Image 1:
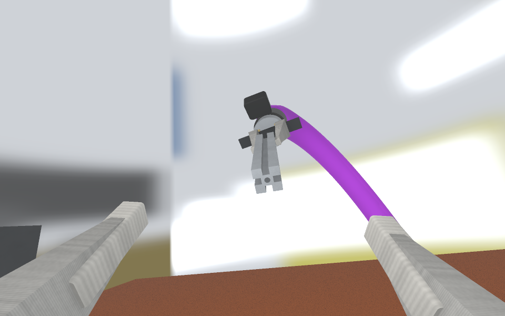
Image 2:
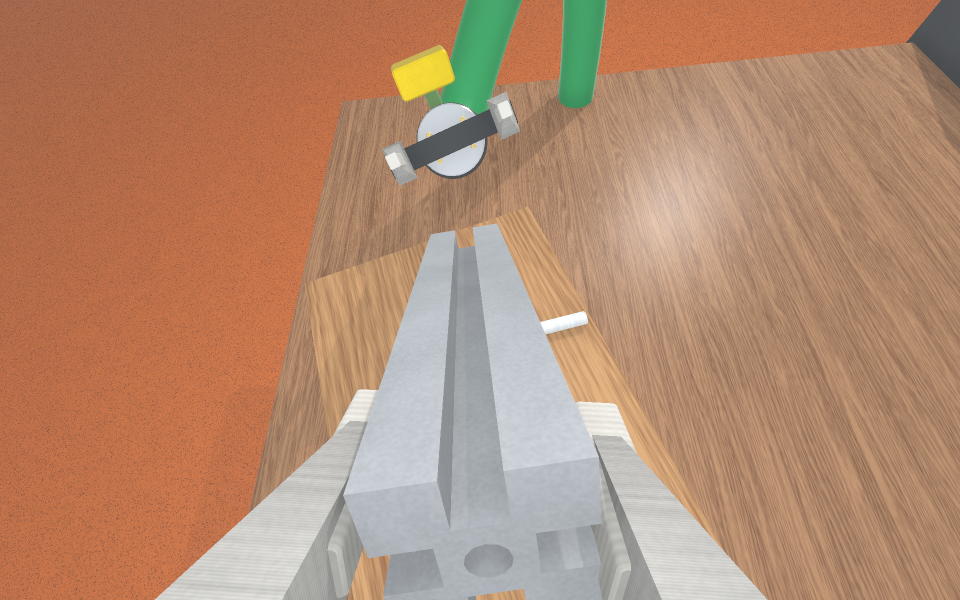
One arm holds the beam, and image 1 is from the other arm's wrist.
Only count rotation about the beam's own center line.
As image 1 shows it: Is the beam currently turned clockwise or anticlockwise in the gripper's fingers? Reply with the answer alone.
Clockwise

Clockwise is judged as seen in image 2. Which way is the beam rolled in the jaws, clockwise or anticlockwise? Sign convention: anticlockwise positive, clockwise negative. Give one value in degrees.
10.8

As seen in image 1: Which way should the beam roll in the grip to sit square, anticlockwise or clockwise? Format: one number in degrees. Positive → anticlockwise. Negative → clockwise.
10.8
